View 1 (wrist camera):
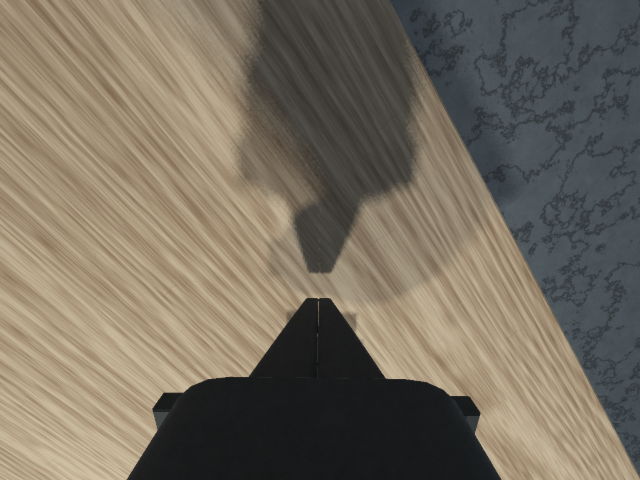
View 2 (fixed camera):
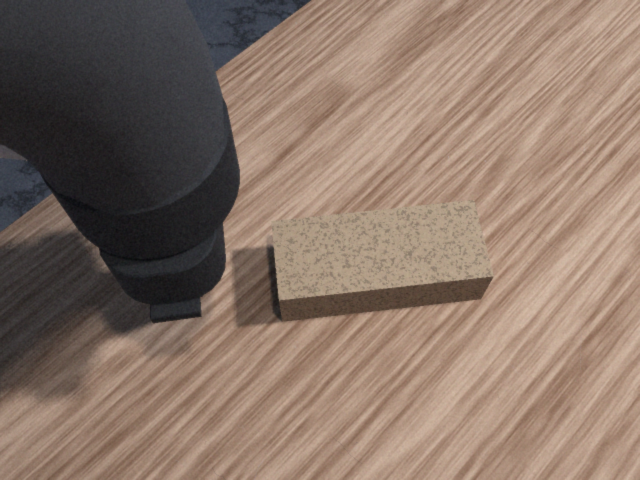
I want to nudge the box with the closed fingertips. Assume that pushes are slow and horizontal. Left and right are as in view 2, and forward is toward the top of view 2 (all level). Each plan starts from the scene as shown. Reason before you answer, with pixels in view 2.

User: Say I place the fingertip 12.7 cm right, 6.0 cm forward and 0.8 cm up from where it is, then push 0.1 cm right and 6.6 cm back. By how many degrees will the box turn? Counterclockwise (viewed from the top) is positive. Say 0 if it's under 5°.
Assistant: Center of mass: [377, 260]
Path: [425, 183] to [436, 290]
Looking along the push, its line passes 2.9 cm left of the center of mass.
Pushing on the left turns it clockwise.
Answer: -43

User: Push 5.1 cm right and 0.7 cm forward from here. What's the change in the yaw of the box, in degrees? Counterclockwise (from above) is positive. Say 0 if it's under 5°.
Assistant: Center of mass: [377, 260]
Path: [198, 285] to [291, 272]
The line of the push goes through the center of mass.
That leaves almost no lever to turn it.
Answer: 0

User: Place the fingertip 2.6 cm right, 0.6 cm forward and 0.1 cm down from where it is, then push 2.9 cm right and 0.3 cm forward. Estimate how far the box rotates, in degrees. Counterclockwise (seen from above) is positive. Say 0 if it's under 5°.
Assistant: Center of mass: [377, 260]
Path: [245, 276] to [297, 270]
The line of the push goes through the center of mass.
That leaves almost no lever to turn it.
Answer: 0

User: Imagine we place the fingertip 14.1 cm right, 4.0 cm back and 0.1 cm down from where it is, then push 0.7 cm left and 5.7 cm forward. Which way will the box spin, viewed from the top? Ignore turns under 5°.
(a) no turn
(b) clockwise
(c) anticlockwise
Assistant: Center of mass: [377, 260]
Path: [462, 356] to [440, 257]
Looking along the push, its line passes 3.5 cm right of the center of mass.
Pushing on the right turns it counterclockwise.
Answer: c

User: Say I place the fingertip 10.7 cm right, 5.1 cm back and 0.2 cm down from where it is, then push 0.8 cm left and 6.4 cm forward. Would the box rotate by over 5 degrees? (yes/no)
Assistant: Center of mass: [377, 260]
Path: [397, 378] to [378, 266]
The line of the push goes through the center of mass.
That leaves almost no lever to turn it.
Answer: no

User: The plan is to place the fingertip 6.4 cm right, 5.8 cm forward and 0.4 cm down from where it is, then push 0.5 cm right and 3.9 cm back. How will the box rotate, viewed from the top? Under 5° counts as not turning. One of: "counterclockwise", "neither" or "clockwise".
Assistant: Center of mass: [377, 260]
Path: [316, 197] to [324, 257]
Looking along the push, its line passes 2.9 cm right of the center of mass.
Pushing on the right turns it counterclockwise.
Answer: counterclockwise

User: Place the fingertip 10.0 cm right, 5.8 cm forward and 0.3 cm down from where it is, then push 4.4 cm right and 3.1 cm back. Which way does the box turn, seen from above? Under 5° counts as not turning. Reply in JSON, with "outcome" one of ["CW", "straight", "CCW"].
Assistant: Center of mass: [377, 260]
Path: [377, 195] to [456, 242]
Looking along the push, its line passes 3.6 cm left of the center of mass.
Pushing on the left turns it clockwise.
Answer: {"outcome": "CW"}

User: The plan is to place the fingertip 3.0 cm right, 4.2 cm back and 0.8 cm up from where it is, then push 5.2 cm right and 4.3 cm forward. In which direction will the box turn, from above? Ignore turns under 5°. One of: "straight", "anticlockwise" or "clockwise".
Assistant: Center of mass: [377, 260]
Path: [248, 354] to [350, 277]
The line of the push goes through the center of mass.
The fingertip meets that side 58° from head-on, so it slides along it, and the force ends up left of the center of mass.
That turns it clockwise.
Answer: clockwise
